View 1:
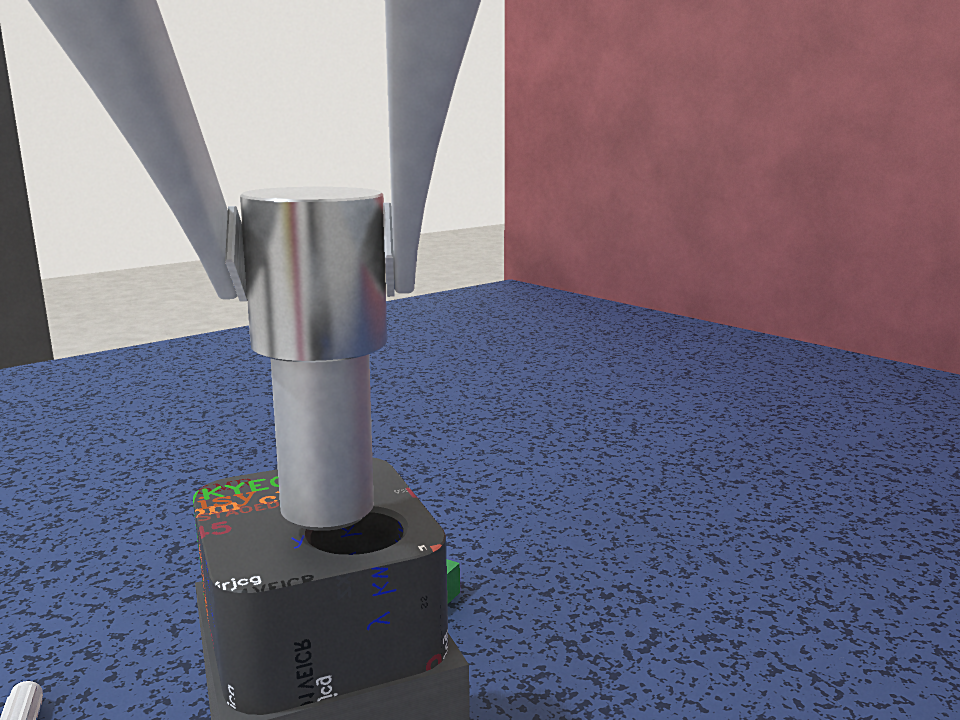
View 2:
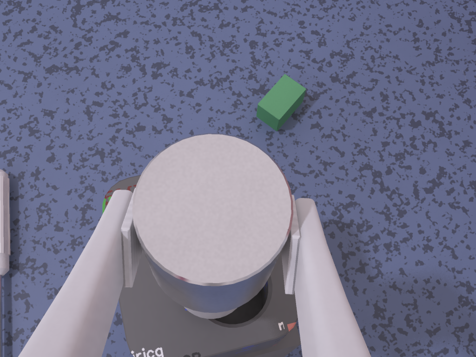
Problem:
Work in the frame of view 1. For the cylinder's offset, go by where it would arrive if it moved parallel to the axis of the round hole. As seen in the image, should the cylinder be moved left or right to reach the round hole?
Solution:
Right
